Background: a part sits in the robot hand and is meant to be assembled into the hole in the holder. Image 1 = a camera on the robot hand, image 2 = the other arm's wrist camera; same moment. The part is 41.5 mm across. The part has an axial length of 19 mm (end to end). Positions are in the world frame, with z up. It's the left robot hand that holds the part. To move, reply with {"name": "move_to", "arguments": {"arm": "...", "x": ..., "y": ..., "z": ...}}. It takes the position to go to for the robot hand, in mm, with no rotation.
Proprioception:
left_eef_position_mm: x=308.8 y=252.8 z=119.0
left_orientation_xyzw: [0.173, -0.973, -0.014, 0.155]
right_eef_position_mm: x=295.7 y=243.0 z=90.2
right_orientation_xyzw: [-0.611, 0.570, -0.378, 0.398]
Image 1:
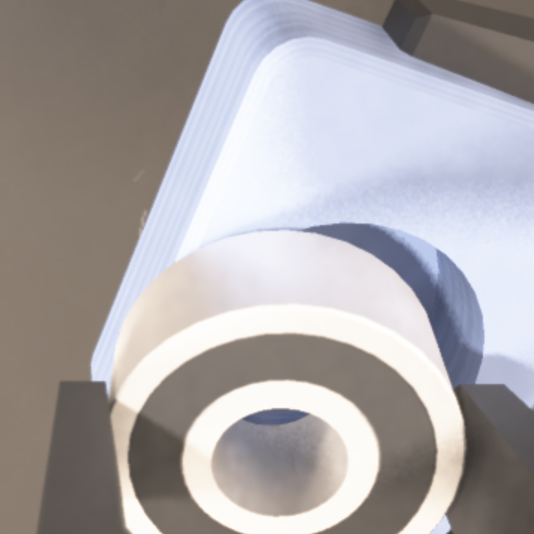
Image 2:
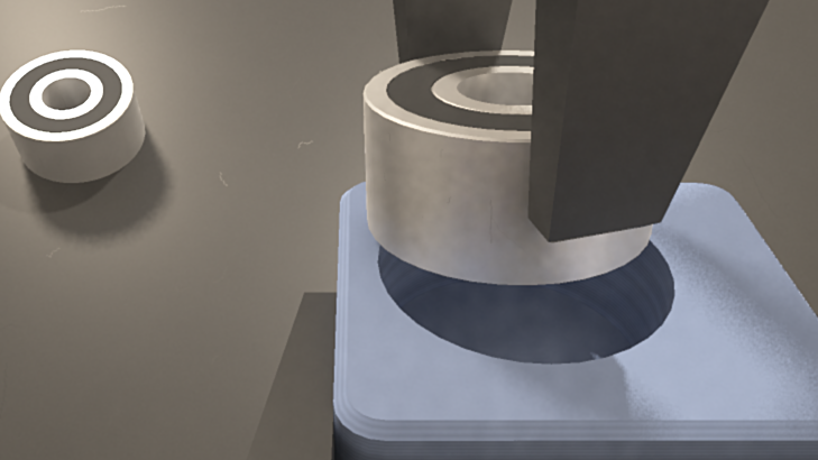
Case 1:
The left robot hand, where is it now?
x=308.8 y=252.8 z=119.0
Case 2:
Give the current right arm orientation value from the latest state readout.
[-0.611, 0.570, -0.378, 0.398]
